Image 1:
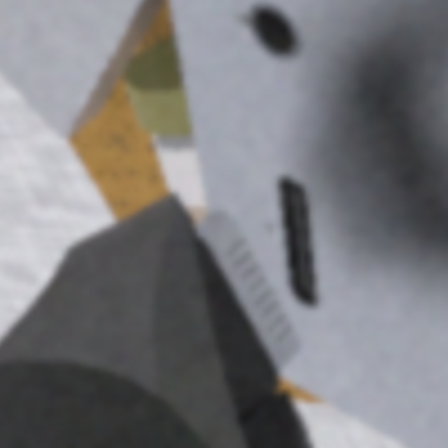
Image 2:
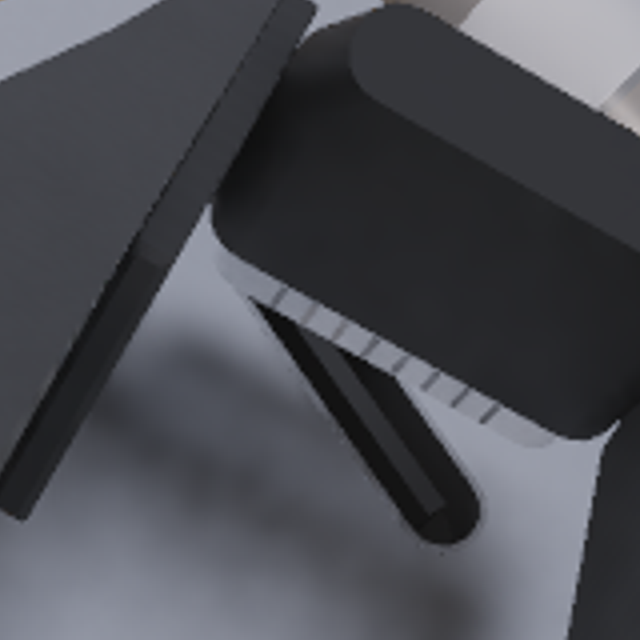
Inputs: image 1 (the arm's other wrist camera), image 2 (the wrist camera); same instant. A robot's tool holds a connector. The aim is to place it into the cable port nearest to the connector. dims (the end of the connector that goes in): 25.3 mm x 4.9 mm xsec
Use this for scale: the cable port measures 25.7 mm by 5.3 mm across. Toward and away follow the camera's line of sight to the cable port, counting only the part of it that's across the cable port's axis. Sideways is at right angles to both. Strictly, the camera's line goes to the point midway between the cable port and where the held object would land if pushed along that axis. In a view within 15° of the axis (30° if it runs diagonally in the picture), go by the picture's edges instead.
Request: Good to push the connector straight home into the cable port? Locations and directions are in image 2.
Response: Not yet. Twist the connector 28° clockwise, as seen from its back end. Then slide it straight in.
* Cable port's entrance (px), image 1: (298, 244)
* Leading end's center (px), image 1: (259, 281)
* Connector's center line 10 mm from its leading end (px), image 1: (213, 323)
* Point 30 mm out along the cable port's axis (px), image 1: (161, 371)
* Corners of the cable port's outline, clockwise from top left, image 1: (277, 172), (306, 186), (318, 311), (291, 296)
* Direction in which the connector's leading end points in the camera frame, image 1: [0.71, -0.58, 0.40]
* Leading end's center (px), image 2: (391, 336)
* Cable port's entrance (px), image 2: (354, 382)
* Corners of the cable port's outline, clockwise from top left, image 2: (214, 248), (278, 211), (493, 516), (431, 557)
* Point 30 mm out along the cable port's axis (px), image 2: (491, 216)
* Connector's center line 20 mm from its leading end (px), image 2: (486, 221)
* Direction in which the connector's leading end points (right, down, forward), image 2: [-0.38, 0.35, 0.86]
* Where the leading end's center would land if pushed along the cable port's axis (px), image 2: (354, 381)
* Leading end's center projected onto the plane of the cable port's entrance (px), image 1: (298, 244)
